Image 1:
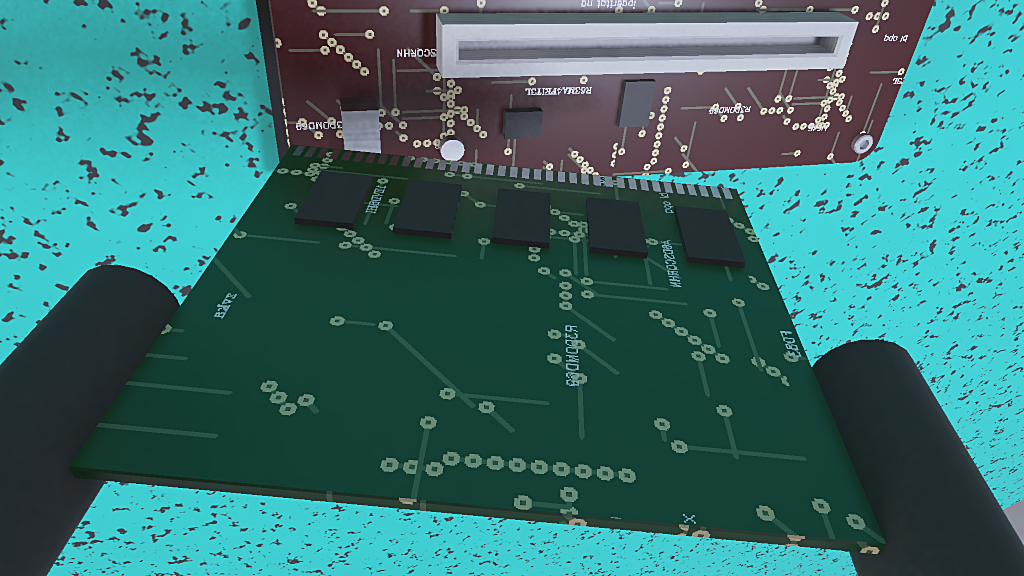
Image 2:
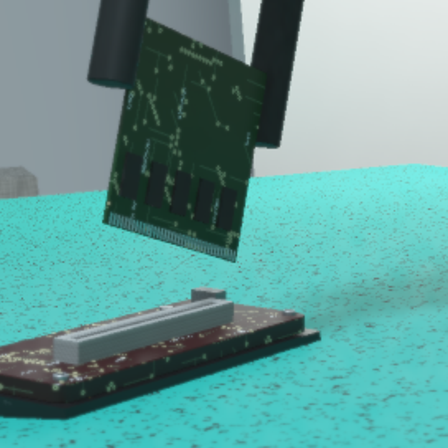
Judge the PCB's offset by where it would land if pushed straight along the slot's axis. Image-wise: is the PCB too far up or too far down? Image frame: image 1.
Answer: Too far down
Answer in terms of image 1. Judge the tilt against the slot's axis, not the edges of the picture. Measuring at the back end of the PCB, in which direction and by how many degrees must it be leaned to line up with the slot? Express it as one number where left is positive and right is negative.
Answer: -17°
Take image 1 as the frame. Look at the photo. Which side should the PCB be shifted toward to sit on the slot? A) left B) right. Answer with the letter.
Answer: B
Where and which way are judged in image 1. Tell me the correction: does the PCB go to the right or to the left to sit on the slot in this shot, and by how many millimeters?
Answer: To the right, 33 millimeters
